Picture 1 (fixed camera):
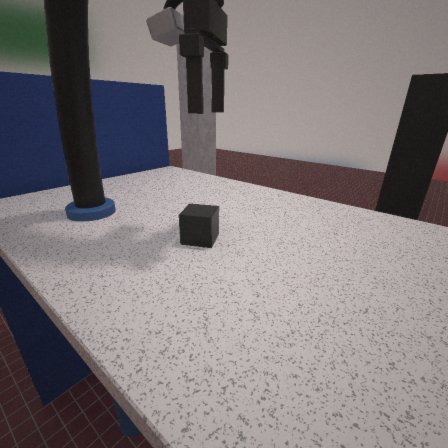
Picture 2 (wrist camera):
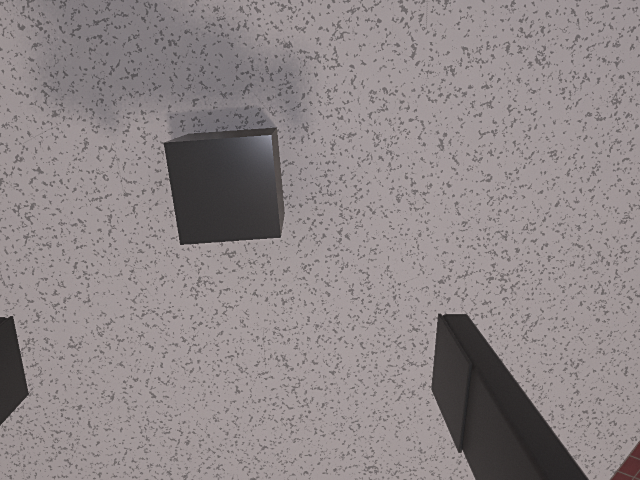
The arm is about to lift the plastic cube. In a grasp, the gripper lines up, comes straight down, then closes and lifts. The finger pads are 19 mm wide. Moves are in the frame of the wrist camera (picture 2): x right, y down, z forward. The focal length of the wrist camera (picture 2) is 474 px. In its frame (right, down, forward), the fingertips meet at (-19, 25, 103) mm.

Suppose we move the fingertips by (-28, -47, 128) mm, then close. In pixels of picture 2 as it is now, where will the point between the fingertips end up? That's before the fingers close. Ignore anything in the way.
(222, 194)

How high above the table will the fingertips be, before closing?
56 mm

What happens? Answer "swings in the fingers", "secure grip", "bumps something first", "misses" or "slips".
misses
